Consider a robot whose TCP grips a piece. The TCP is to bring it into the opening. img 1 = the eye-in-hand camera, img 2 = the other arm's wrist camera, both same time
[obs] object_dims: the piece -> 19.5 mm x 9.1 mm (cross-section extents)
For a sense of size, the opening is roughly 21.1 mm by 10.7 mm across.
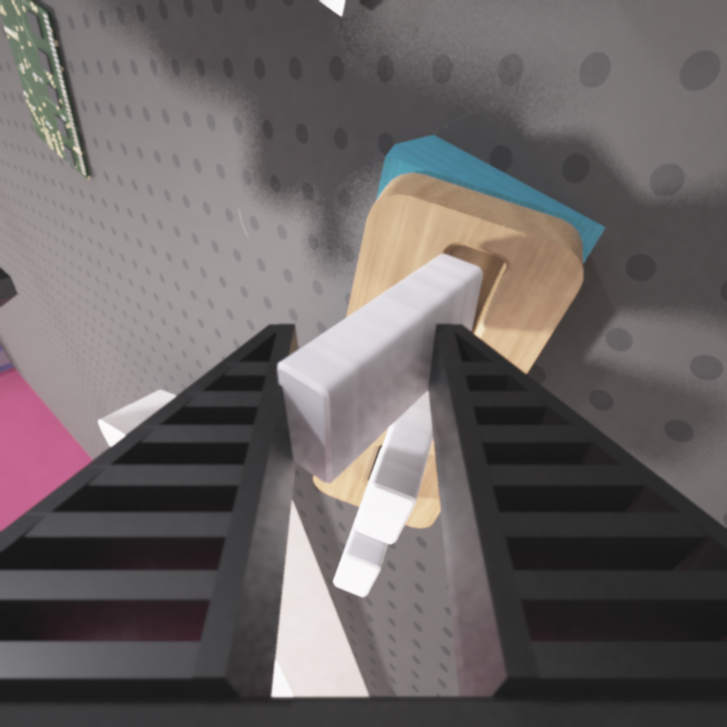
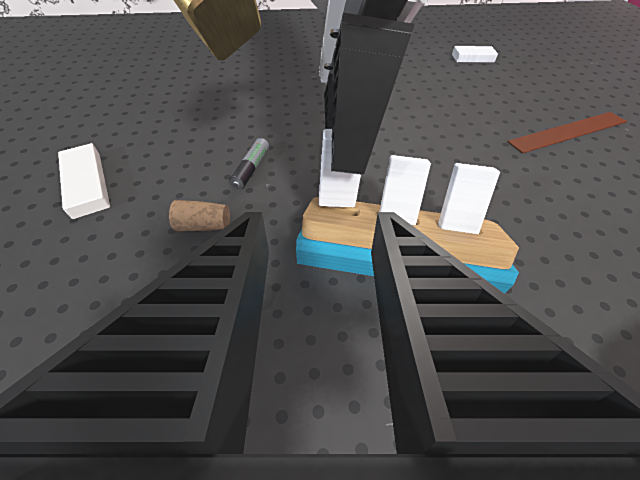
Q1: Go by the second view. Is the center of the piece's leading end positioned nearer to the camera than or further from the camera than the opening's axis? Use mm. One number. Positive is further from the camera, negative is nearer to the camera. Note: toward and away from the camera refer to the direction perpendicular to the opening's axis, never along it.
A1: -1.0

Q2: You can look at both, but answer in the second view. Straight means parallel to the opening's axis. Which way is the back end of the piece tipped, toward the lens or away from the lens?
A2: Toward the lens

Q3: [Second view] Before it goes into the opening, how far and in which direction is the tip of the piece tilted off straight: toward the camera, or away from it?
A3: 22° away from the camera

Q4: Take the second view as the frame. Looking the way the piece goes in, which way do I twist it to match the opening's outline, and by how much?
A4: Clockwise, 11°

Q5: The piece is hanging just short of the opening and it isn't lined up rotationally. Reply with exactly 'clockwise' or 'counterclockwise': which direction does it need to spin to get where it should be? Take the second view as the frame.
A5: clockwise
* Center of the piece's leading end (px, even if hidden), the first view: [454, 306]
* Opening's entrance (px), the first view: [461, 299]
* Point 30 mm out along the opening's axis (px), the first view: [430, 409]
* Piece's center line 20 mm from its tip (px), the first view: [390, 358]
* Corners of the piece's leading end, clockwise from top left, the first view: [442, 254], [482, 269], [465, 353], [430, 336]
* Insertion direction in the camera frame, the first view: [0.30, -0.65, 0.70]
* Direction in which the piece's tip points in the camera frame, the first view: [0.63, -0.50, 0.60]
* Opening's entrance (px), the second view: [338, 209]
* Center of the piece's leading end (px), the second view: [336, 201]
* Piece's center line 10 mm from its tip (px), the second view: [338, 187]
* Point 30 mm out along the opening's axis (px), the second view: [345, 154]
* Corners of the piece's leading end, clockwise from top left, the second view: [319, 196], [353, 197], [354, 207], [319, 205]
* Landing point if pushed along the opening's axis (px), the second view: [335, 209]
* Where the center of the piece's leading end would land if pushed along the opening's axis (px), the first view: [458, 292]

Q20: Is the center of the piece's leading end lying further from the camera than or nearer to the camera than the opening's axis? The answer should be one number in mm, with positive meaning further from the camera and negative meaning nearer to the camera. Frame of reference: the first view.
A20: -1.5

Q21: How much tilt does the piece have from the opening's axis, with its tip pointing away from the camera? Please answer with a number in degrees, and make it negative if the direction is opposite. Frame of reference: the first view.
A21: 0

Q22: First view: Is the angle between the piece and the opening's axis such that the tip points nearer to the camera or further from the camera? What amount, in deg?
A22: 0°
